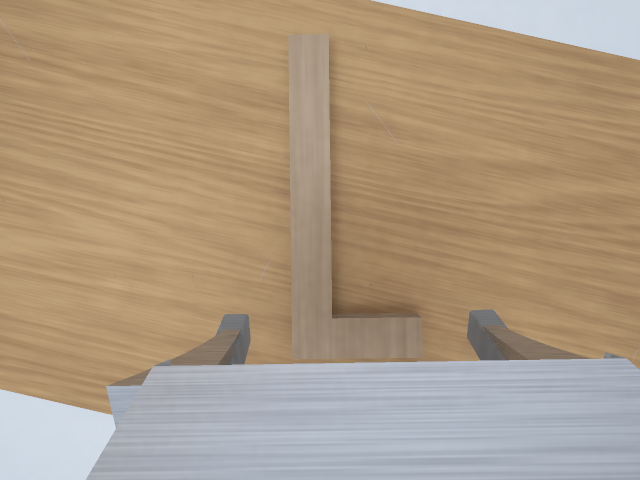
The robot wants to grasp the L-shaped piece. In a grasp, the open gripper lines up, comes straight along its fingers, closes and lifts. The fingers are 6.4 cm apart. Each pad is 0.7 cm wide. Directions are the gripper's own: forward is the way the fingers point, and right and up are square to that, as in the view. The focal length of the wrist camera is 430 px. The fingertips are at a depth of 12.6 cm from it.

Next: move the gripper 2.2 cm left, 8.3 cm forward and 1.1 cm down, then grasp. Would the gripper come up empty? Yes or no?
Yes

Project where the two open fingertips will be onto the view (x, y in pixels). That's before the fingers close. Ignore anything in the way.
(231, 257) and (363, 254)

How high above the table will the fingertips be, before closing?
1.6 cm
